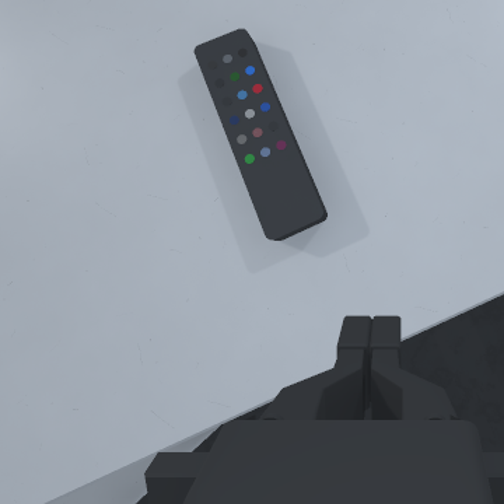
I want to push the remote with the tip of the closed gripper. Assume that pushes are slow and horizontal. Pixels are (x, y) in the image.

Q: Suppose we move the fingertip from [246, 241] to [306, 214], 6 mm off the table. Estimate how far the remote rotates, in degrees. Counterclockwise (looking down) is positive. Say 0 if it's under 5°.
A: 22
